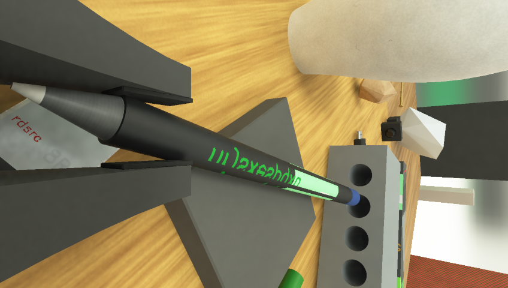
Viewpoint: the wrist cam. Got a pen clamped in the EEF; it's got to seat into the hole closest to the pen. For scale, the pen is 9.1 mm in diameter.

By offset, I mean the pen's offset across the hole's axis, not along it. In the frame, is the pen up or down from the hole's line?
It's up from the line in the frame.

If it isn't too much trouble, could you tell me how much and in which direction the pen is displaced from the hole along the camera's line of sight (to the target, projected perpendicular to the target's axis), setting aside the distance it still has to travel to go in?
1.5 mm away from the camera
